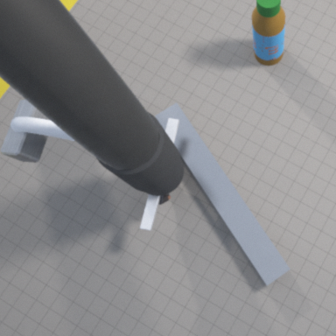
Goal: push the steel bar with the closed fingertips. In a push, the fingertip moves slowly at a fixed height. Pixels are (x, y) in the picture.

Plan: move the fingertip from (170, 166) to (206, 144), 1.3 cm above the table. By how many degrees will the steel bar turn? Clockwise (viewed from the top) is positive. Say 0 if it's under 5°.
20
